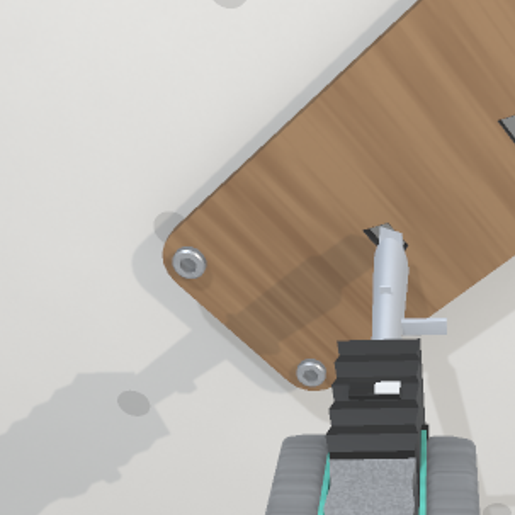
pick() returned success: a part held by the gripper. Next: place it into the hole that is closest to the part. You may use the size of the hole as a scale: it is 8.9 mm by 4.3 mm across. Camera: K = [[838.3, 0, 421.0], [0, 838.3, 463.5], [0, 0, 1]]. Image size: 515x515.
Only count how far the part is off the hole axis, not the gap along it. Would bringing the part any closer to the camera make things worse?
Yes
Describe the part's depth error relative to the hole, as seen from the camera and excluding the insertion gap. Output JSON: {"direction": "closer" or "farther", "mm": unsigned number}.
{"direction": "closer", "mm": 1.3}
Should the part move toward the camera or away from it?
away
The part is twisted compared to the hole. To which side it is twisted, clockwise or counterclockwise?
Clockwise
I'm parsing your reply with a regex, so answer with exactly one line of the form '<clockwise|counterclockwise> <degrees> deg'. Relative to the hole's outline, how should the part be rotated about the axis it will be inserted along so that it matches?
counterclockwise 37 deg
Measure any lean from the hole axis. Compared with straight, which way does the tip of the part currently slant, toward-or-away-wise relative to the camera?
Toward the camera
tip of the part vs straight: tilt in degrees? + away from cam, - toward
-8°
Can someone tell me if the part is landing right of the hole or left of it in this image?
It's landing right of it.
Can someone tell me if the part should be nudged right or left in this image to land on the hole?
It should be nudged left.
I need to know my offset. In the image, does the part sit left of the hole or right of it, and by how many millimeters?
Right of it, 0.7 mm
